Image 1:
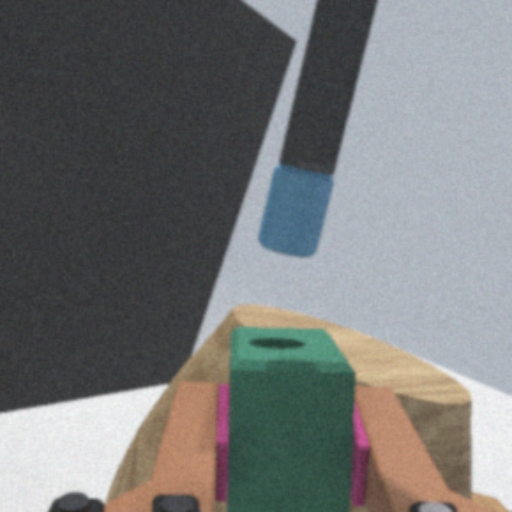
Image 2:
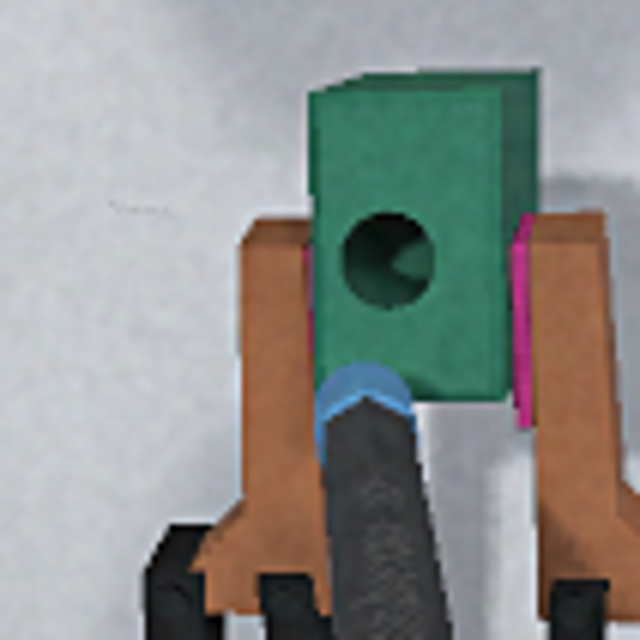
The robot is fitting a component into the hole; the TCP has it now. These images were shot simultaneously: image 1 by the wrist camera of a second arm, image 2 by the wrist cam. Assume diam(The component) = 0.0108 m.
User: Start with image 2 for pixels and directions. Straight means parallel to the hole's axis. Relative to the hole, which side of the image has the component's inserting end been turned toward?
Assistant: Left

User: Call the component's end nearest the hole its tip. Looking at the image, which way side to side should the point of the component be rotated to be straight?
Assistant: Right

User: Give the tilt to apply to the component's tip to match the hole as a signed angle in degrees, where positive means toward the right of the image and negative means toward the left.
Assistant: +12°

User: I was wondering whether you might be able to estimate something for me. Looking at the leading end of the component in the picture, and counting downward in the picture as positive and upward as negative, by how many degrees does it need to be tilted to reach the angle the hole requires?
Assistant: +5°

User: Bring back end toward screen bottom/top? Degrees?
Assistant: Toward screen top, 5°

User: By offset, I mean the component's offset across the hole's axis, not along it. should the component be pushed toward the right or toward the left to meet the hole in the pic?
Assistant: toward the left

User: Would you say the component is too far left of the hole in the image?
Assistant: No

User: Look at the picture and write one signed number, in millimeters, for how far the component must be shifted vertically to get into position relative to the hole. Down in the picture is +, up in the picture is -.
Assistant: -13.6 mm
